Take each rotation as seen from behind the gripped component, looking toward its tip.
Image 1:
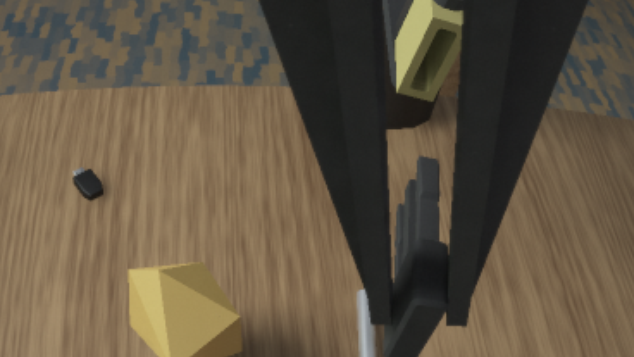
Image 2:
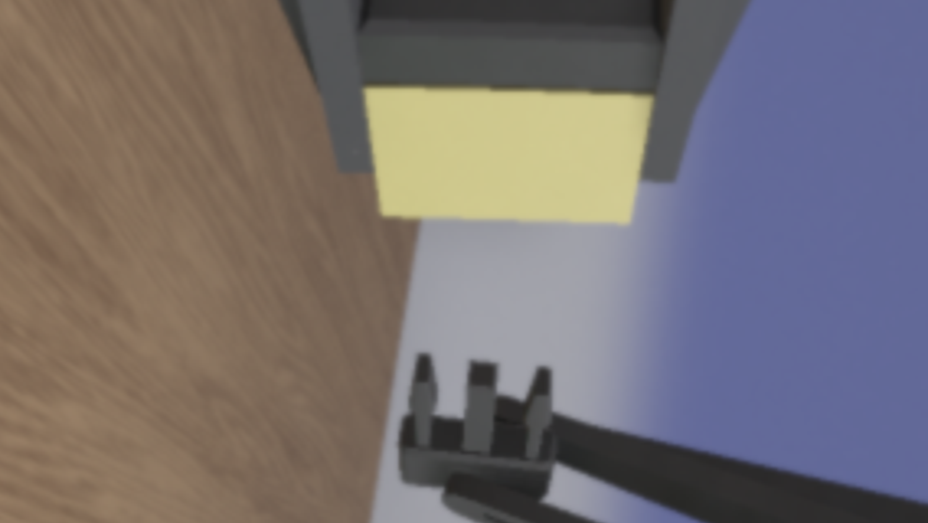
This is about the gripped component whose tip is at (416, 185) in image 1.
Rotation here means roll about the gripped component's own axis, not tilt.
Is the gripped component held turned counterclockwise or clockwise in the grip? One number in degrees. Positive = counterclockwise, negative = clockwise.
-16
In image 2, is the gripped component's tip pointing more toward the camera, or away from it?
Toward
